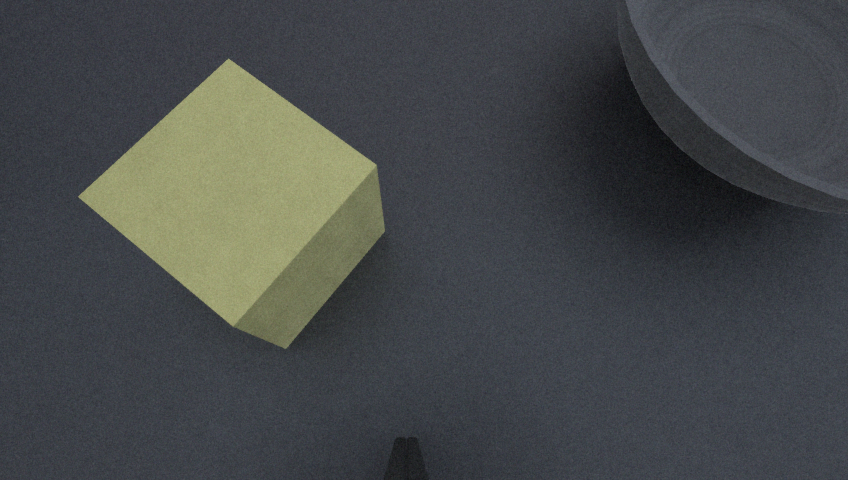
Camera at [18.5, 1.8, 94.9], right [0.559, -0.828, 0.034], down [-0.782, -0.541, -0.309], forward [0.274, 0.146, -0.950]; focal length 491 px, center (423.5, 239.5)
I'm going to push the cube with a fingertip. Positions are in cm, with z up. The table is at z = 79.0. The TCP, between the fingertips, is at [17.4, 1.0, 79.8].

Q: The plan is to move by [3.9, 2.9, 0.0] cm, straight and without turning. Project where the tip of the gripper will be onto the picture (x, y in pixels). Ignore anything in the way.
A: [401, 281]

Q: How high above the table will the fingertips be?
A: 0.8 cm

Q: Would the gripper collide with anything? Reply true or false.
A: false

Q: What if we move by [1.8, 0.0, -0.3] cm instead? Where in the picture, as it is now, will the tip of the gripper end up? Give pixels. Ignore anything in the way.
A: [439, 395]

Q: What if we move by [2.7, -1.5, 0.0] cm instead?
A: [499, 395]

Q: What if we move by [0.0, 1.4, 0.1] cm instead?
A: [367, 420]

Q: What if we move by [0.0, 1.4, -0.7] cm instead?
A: [368, 419]

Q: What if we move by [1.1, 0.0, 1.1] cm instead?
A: [429, 416]
